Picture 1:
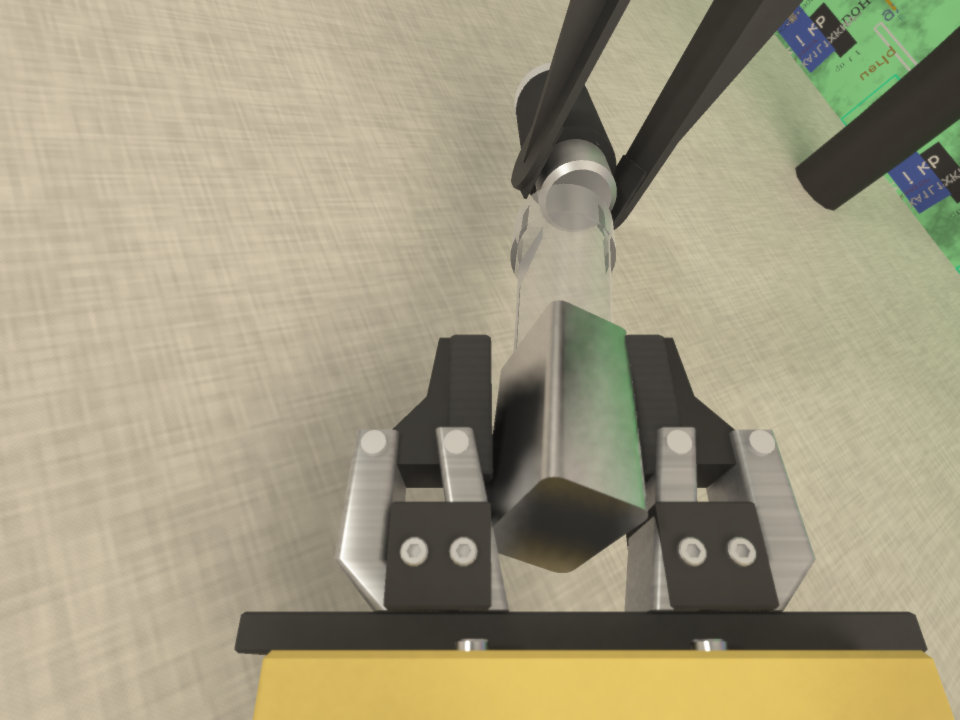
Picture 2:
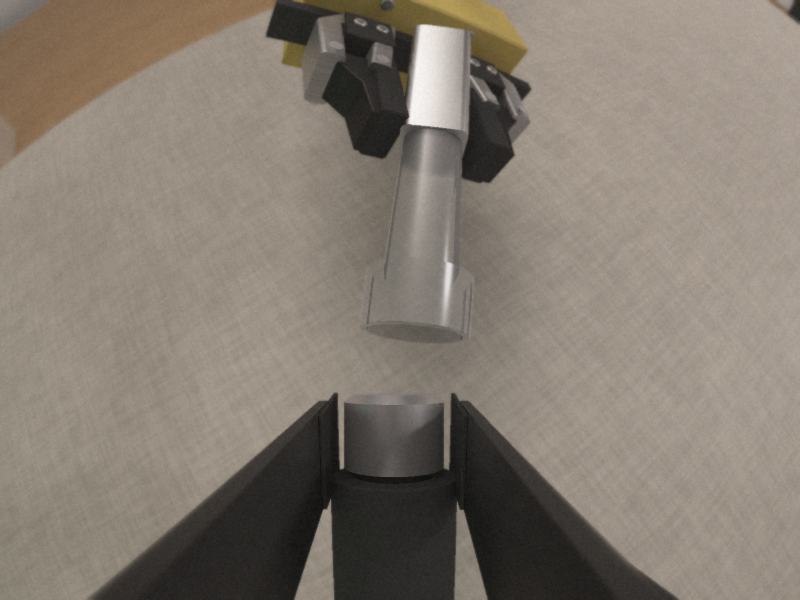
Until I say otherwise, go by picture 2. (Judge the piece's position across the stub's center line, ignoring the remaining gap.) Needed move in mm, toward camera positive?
4 mm

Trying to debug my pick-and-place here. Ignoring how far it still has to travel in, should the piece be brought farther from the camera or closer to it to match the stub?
Closer

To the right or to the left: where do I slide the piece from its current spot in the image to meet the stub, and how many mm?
To the left, 5 mm

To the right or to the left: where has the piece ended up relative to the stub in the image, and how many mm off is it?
To the right, 5 mm

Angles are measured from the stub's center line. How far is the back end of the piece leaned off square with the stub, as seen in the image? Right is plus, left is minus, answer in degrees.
6°

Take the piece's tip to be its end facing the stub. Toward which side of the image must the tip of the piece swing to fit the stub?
Right

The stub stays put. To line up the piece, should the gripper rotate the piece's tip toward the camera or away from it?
Rotate the tip 4° away from the camera.
